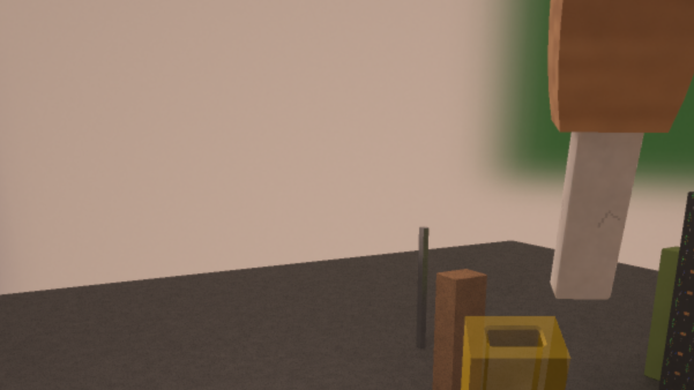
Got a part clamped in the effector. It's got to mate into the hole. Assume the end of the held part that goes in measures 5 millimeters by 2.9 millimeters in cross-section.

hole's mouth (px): (515, 335)
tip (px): (579, 291)
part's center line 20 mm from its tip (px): (618, 62)
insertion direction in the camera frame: [0.00, 0.85, 0.53]
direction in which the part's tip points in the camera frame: [0.00, 0.85, 0.53]
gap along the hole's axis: 7 mm
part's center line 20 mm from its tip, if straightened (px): (618, 62)
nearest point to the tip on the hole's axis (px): (521, 279)
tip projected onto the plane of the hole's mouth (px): (569, 349)
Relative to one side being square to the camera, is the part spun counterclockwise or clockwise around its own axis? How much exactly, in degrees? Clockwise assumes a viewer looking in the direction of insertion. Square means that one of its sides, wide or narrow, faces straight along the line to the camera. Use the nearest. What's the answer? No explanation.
counterclockwise, 16.8 degrees
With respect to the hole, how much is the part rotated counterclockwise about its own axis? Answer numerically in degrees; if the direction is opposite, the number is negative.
-1.2
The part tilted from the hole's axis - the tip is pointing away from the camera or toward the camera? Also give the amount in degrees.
0.0 degrees
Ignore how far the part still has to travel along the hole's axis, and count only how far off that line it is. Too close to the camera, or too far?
Too close.
